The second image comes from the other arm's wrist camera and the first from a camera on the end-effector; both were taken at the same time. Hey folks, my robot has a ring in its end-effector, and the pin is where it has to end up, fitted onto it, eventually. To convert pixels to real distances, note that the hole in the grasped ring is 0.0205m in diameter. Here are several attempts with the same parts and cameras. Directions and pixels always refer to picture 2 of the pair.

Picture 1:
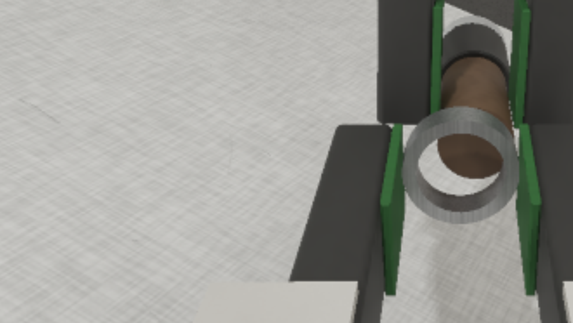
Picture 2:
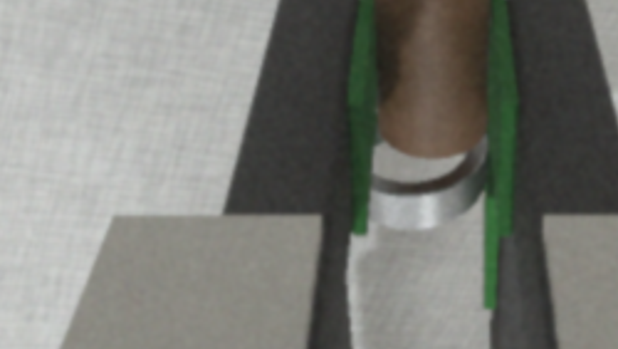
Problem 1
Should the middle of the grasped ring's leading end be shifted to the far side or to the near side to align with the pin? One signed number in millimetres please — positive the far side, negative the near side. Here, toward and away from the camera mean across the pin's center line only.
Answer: -1.2
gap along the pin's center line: 5.1 mm

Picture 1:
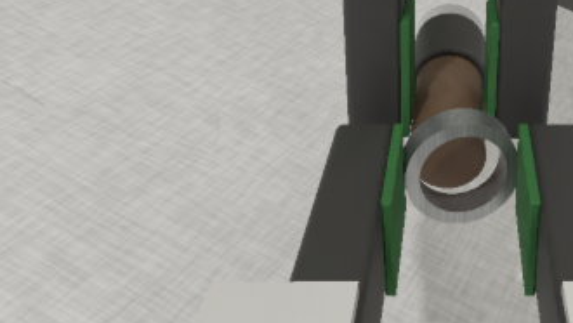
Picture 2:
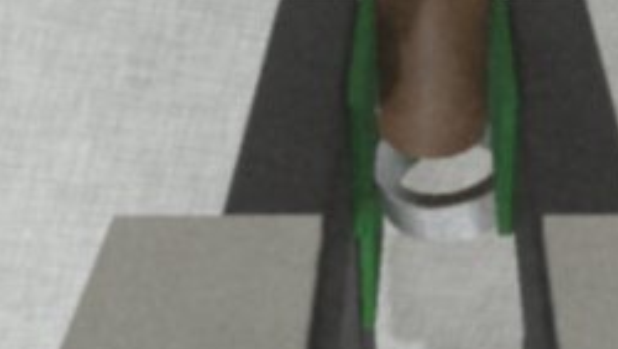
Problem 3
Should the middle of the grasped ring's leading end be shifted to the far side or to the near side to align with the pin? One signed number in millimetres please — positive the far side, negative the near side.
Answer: 2.5
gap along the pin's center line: 4.4 mm

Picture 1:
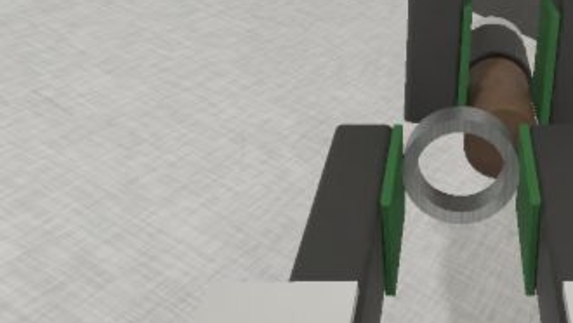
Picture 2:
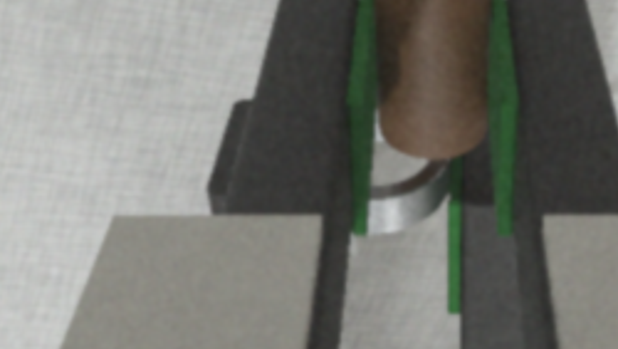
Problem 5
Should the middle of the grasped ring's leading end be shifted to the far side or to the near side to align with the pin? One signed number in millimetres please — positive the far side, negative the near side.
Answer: -1.4
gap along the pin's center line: 6.0 mm

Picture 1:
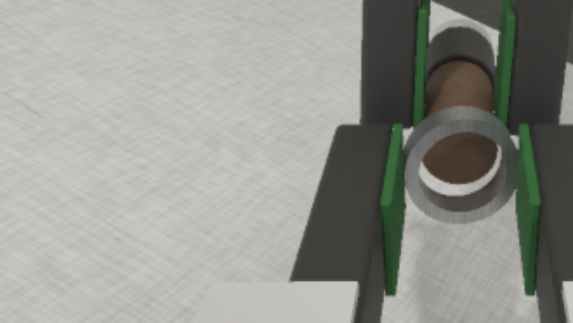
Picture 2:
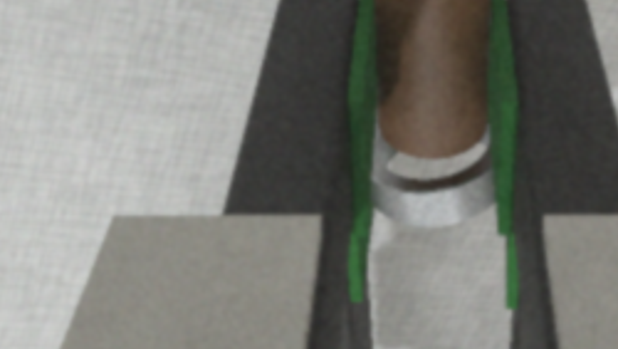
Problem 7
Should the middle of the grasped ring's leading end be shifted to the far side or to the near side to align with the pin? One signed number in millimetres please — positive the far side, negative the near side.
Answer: -0.2
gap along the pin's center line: 3.8 mm

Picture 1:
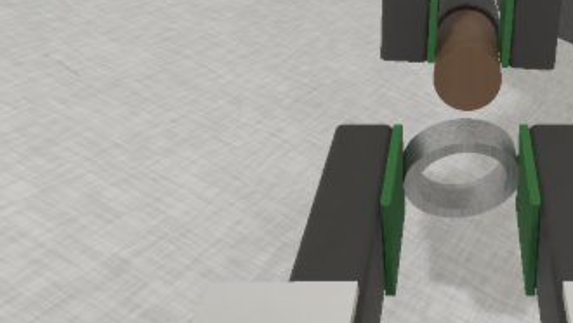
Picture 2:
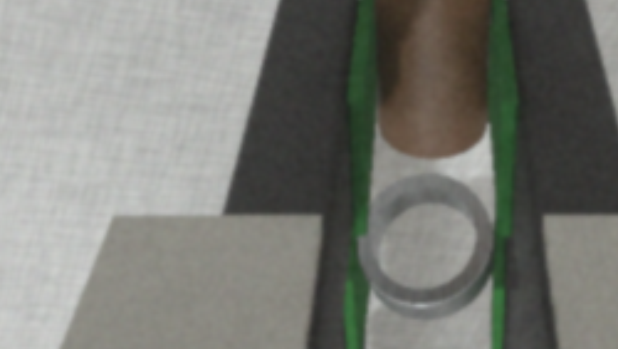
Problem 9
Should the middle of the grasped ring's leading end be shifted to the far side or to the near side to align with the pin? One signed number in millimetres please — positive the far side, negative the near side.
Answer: -6.8
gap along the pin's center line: 33.7 mm
